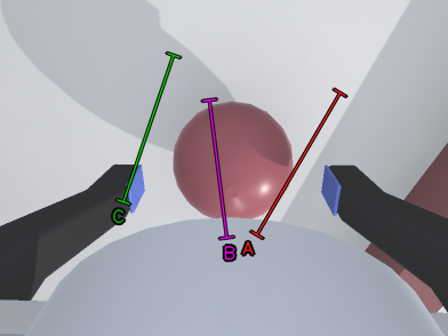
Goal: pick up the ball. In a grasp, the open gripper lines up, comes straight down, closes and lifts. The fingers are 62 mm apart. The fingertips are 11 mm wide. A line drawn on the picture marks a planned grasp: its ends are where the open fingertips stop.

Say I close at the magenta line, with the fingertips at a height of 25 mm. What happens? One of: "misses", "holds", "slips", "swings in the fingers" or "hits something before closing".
holds
